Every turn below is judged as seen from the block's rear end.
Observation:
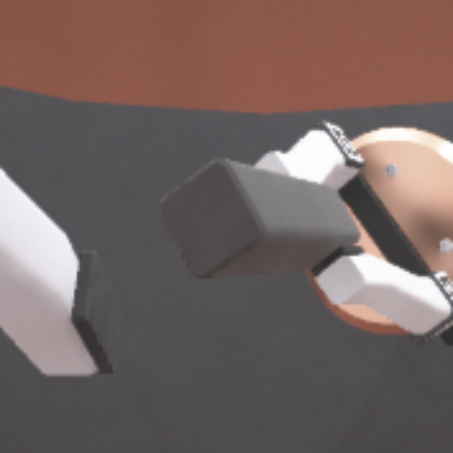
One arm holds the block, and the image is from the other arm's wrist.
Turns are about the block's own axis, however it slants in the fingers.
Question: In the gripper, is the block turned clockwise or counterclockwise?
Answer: counterclockwise

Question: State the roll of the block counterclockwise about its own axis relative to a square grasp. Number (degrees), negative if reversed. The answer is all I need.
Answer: 6.2
